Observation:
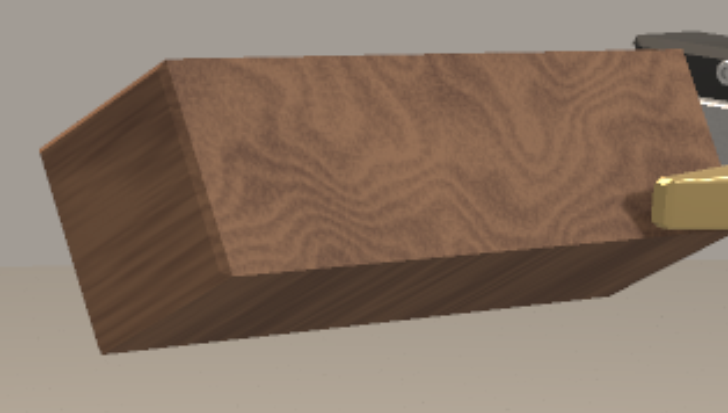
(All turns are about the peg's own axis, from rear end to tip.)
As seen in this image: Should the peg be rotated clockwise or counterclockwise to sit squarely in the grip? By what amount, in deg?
Clockwise, 31.0°
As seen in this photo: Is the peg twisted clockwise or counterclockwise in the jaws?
Counterclockwise
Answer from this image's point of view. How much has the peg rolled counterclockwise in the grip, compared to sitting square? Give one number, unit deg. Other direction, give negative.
31.0
